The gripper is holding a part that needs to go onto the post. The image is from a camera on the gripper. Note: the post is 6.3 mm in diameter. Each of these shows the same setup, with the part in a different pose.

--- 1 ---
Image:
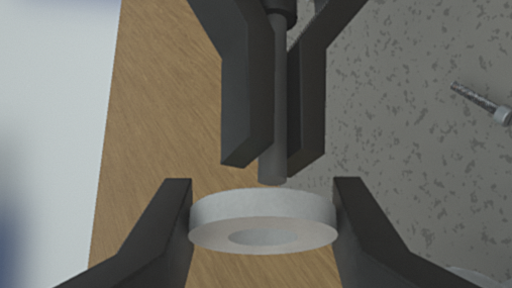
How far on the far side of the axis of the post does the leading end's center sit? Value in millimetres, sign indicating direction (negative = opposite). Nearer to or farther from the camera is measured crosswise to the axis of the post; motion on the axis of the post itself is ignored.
0.0
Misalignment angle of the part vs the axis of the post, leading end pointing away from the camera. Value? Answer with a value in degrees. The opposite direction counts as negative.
0
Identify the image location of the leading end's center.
(262,211)
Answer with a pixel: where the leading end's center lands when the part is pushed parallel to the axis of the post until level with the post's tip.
(263,180)
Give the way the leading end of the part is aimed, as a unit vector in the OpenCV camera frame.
[-0.01, -0.83, 0.55]
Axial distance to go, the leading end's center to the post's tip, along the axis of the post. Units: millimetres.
6.5 mm

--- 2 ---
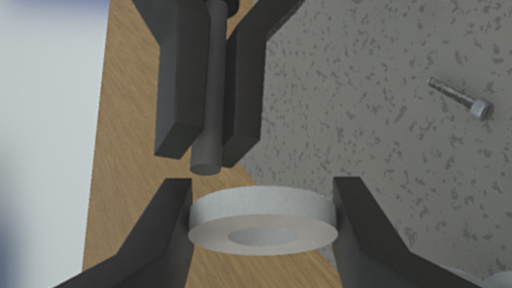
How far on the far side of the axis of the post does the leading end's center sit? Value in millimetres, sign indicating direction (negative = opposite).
5.9
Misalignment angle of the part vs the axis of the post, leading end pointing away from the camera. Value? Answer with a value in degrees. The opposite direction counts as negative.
0
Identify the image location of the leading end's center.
(262,210)
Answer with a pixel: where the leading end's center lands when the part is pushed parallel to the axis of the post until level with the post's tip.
(262,181)
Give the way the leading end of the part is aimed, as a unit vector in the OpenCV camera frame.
[-0.01, -0.82, 0.57]
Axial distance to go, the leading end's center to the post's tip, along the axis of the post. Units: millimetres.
6.3 mm

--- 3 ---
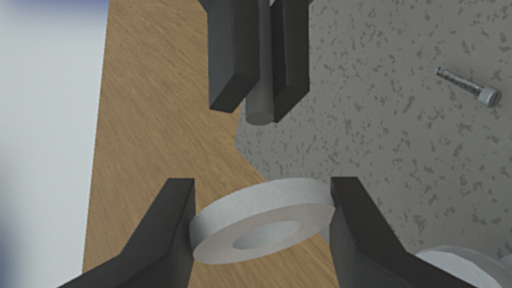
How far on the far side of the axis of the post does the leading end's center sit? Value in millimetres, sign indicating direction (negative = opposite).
5.0
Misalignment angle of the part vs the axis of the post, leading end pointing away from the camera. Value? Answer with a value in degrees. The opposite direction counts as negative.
1
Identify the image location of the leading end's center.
(259,210)
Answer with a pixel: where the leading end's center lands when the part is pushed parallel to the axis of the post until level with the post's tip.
(258,129)
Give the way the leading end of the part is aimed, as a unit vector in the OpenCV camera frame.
[-0.28, -0.78, 0.56]
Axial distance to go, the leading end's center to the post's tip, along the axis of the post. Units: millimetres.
18.4 mm

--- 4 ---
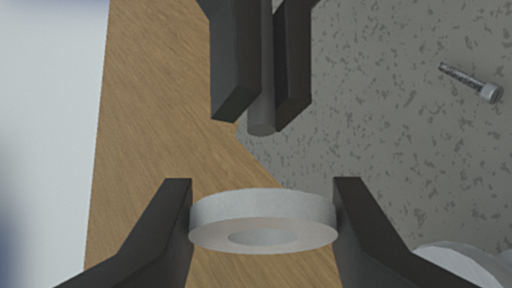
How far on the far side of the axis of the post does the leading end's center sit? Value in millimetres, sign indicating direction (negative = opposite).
3.0
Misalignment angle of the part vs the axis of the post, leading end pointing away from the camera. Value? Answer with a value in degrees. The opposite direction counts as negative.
0
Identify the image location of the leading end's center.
(262,211)
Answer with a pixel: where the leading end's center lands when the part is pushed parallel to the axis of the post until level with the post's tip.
(262,136)
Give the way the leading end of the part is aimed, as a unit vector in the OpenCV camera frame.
[-0.01, -0.84, 0.55]
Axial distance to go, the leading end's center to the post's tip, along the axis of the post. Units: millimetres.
16.7 mm

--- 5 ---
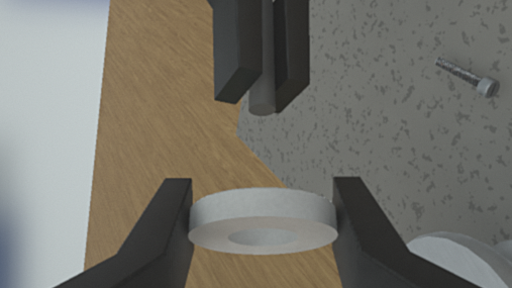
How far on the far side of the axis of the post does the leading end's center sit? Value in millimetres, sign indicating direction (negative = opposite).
0.0
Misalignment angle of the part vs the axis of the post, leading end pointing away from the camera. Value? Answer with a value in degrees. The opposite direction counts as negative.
0
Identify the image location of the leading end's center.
(262,211)
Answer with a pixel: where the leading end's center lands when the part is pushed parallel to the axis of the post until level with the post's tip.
(262,110)
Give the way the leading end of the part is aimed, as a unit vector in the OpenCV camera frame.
[-0.01, -0.83, 0.55]
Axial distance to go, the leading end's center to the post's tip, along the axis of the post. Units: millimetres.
23.4 mm

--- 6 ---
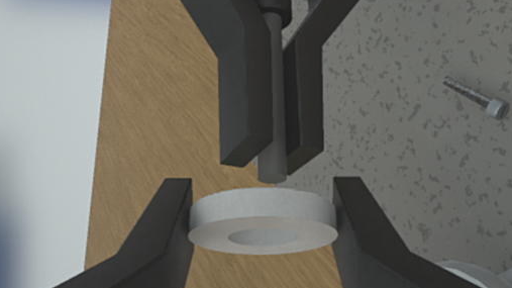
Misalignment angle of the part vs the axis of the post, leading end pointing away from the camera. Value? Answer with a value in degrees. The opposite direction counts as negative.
0
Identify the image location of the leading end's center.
(262,211)
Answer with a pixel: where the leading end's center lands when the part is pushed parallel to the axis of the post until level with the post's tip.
(262,178)
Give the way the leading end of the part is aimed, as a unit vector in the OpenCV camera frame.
[-0.01, -0.83, 0.55]
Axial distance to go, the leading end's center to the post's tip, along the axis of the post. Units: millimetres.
6.9 mm

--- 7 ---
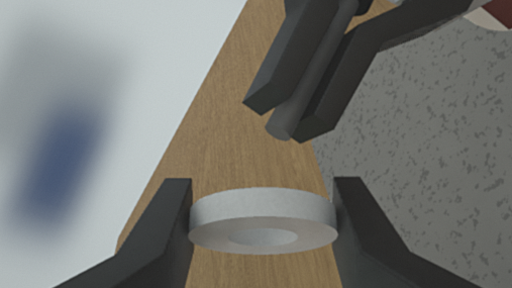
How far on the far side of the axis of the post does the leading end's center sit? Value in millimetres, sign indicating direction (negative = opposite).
0.4
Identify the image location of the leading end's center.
(262,211)
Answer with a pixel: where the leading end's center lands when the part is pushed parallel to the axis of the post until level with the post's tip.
(296,144)
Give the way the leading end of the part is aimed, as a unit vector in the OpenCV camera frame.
[-0.01, -0.83, 0.55]
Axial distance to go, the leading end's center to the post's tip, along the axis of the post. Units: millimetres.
16.7 mm

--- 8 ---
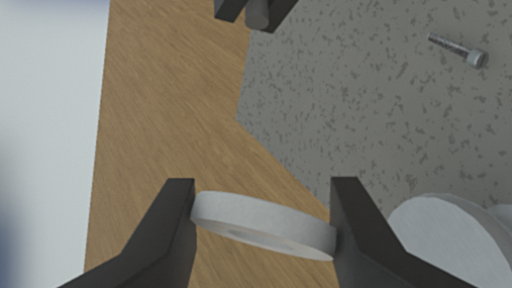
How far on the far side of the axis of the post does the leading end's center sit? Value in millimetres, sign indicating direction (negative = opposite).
0.2
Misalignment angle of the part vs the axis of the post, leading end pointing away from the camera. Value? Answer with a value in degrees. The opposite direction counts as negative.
-8
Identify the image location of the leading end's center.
(266,213)
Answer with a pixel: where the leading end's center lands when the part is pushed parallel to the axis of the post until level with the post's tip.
(264,23)
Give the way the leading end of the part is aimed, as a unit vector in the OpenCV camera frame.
[0.25, -0.87, 0.42]
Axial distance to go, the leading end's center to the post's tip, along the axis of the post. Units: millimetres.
49.5 mm
